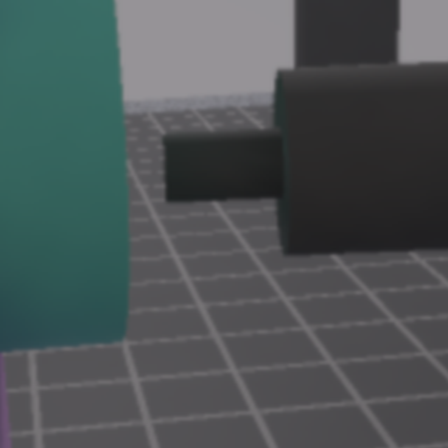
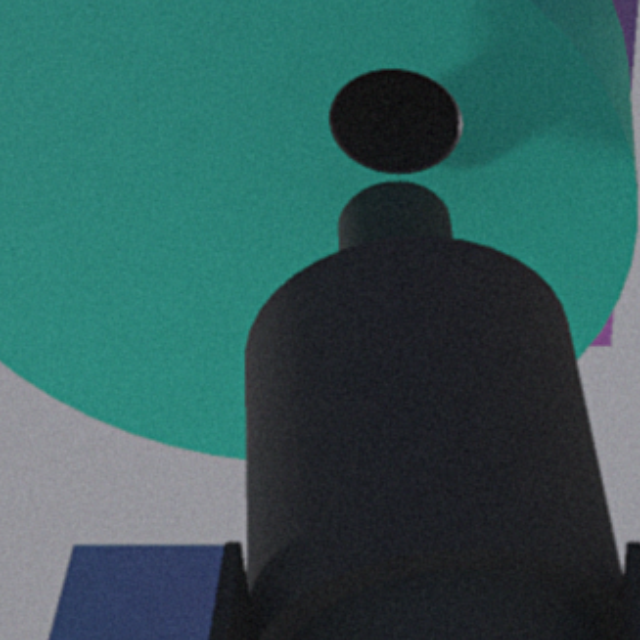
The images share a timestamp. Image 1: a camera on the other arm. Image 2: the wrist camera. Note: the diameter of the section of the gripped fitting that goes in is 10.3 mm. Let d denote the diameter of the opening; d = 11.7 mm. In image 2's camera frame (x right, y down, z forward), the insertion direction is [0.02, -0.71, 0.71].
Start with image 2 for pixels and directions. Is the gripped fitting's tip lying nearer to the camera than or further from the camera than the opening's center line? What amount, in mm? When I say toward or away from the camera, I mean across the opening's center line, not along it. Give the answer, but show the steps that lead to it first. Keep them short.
Image 2: leading end at [394, 221], opening at [395, 123]
Image 1: leading end at [164, 168], opening at [114, 207]
Let g be the gap along the axis, d the offset away from image 2's camera, and s the offset to the right in image 2
s ≈ 0.7 mm
In image 2 it looks 8.9 mm out along the axis: 0.62 g + 0.79 d = 8.9
In image 1 it looks 7.6 mm out along the axis: 1.0 g + 0.01 d + 0.08 s = 7.6
Solving: g = 7.5 mm, d = 5.4 mm
=> further, 5.4 mm
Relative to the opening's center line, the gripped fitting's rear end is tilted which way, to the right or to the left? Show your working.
Leading end at [394, 221]
30 mm back along its center line: [422, 479]
If it were straight, that would be at [369, 480]
The difference has a component of 53.0 px to the right
At about 12.95 px/mm, that's 53.0 / 12.95 = 4.1 mm
Its rear end leans asin(4.1 / 30) = 8° that way, so its leading end points to the left
=> right
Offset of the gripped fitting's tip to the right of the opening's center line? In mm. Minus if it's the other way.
0.7
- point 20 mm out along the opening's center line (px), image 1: [249, 197]
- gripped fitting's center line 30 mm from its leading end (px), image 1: [371, 159]
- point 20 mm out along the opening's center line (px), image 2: [380, 273]
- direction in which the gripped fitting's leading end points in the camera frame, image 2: [-0.12, -0.70, 0.70]
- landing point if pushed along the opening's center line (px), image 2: [399, 168]
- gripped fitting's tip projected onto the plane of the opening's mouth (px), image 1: [113, 171]
